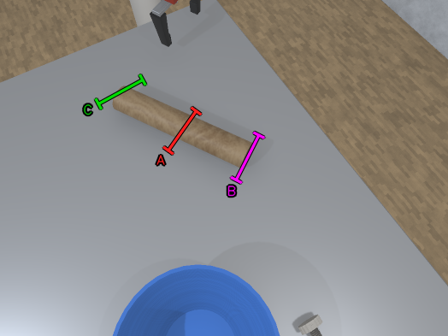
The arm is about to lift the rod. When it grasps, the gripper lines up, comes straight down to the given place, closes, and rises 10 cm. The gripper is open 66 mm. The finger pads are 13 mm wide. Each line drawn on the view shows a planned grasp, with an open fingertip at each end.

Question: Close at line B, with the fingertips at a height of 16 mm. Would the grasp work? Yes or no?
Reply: Yes
